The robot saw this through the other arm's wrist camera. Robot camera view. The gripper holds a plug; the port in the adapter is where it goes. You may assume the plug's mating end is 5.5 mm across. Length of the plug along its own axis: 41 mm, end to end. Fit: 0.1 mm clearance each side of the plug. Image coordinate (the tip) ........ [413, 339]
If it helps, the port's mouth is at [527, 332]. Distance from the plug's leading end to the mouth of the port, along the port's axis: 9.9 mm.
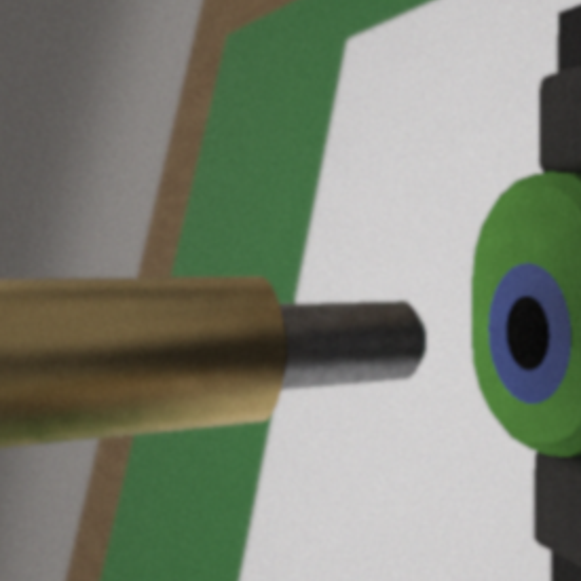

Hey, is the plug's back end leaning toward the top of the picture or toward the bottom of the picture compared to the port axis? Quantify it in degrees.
0°
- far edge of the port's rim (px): [506, 334]
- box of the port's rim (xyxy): [506, 295, 550, 370]
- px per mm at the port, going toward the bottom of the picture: 13.2
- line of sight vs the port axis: 54°
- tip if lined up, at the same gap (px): [413, 339]
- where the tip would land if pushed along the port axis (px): [527, 332]
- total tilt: 0°
